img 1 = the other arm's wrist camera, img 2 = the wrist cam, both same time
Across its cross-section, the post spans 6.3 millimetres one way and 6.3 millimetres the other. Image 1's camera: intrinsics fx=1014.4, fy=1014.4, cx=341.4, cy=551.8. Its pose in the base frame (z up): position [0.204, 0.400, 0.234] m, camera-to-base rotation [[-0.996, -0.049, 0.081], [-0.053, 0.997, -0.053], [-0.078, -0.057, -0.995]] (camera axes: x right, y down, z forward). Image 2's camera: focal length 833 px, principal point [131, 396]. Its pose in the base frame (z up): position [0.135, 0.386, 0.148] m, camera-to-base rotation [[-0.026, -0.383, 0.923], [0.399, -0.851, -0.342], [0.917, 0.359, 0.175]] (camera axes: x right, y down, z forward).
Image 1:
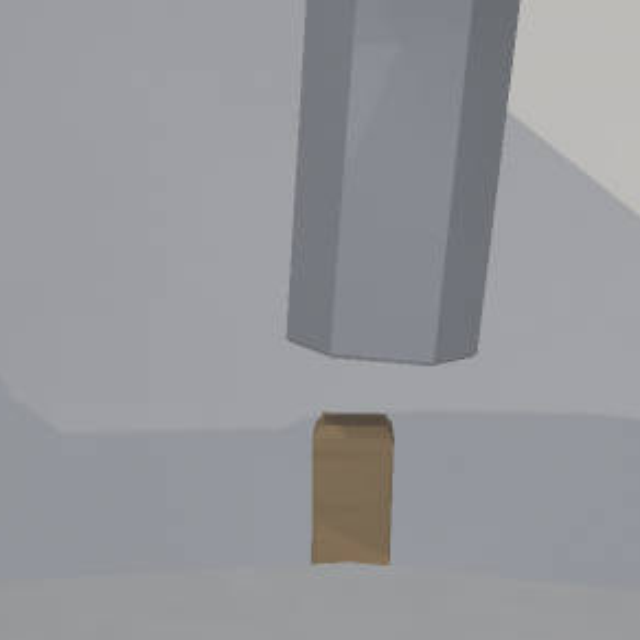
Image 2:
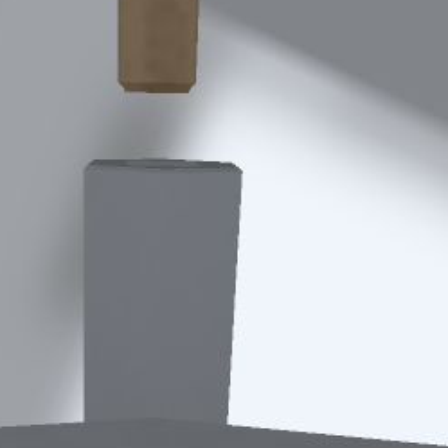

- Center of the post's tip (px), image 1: [353, 419]
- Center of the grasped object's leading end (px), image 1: [381, 349]
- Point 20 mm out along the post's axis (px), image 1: [360, 151]
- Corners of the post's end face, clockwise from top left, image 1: [322, 411], [385, 413], [387, 427], [319, 426]
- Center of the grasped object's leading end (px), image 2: [162, 163]
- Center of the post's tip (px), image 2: [157, 91]
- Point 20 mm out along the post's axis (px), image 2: [153, 317]
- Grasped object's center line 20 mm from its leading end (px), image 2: [156, 385]
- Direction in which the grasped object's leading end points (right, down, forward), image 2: [0.02, -0.94, -0.33]
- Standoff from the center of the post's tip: 6 mm
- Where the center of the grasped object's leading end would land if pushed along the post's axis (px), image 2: [164, 92]
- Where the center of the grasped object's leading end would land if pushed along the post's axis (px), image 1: [378, 421]
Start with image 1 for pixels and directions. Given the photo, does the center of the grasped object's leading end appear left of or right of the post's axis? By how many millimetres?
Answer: Right, 2 mm
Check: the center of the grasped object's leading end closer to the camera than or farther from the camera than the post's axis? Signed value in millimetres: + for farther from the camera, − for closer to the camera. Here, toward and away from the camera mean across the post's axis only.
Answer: -1
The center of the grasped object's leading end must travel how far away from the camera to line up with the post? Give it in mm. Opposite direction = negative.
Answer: +1
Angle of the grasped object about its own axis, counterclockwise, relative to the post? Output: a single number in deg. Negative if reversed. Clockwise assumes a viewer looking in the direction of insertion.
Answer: -1.0
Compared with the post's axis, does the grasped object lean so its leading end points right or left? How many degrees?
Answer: Left, 3.4°
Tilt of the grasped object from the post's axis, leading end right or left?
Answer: Left
